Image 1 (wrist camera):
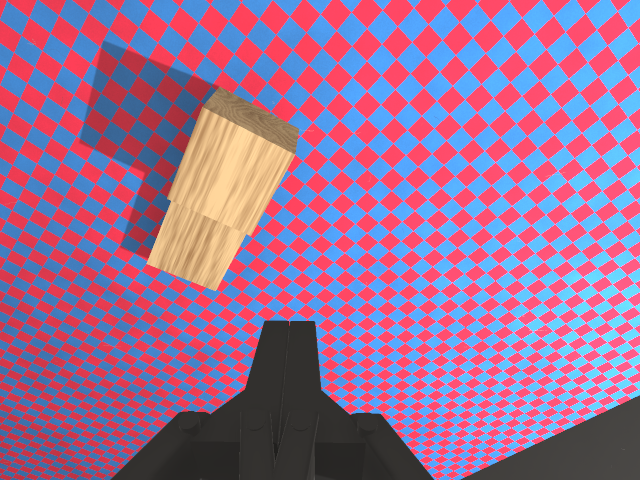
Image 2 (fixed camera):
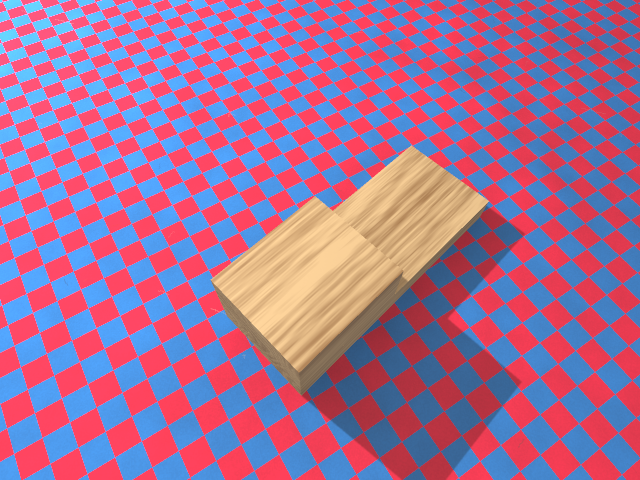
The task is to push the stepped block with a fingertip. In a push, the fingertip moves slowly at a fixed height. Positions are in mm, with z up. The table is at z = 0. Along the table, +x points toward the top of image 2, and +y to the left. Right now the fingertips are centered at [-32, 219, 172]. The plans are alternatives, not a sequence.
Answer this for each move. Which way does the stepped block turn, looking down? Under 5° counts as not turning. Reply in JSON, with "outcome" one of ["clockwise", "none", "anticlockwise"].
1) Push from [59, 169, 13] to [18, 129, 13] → {"outcome": "clockwise"}
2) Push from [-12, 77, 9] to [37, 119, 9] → {"outcome": "anticlockwise"}
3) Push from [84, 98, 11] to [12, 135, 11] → {"outcome": "none"}
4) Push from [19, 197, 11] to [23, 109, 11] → {"outcome": "clockwise"}
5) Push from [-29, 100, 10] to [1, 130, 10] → {"outcome": "anticlockwise"}
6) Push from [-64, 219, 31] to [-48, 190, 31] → {"outcome": "none"}
